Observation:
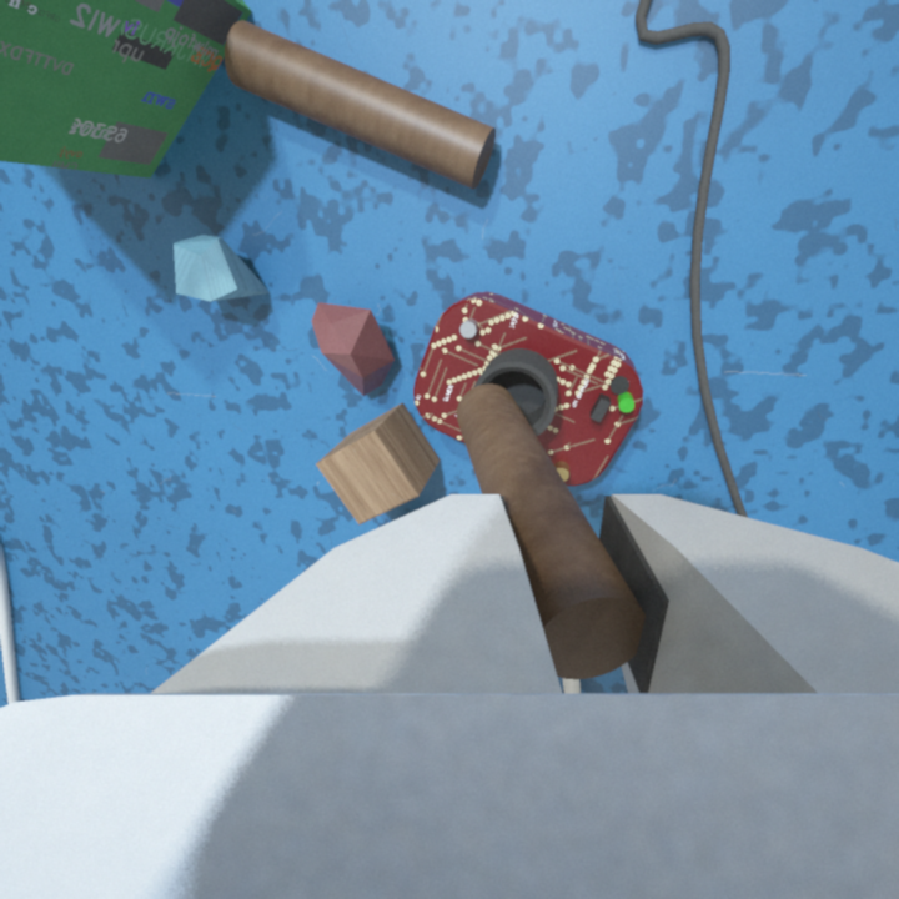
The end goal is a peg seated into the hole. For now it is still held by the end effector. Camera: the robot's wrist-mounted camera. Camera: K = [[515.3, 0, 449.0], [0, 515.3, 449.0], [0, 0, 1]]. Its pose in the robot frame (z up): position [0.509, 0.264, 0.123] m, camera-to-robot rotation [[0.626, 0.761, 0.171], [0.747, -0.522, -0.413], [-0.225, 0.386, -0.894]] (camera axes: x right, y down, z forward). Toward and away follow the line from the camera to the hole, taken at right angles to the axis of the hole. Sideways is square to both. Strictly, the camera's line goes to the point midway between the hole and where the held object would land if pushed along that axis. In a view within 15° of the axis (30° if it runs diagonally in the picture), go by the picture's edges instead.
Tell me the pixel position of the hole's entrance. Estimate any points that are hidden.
(512, 403)
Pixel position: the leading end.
(486, 412)
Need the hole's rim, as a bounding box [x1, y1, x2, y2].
[481, 372, 544, 432]
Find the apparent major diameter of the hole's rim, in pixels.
63
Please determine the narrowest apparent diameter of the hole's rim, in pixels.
60
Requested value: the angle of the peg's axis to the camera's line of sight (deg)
27
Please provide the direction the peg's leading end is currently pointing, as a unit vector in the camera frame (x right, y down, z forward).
[-0.13, -0.48, 0.87]
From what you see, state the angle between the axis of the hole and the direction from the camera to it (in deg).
19
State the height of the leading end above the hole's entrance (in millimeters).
5.0
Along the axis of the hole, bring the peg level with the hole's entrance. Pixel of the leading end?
(489, 405)
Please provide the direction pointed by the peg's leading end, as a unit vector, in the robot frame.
[-0.29, -0.21, -0.93]
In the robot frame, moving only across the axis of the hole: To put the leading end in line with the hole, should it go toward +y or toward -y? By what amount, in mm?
5.3 mm +y
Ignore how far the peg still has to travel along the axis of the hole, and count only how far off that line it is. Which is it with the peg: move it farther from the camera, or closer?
Move it closer to the camera, 3.2 mm.
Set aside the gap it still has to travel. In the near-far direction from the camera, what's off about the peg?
It's too far from the camera.
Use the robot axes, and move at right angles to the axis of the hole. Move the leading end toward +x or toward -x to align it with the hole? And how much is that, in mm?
3.0 mm +x
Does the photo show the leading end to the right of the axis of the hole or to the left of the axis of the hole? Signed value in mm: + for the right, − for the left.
-5.3
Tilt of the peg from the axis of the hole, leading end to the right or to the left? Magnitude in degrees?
21° left
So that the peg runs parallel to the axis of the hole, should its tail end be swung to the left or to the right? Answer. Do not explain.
left
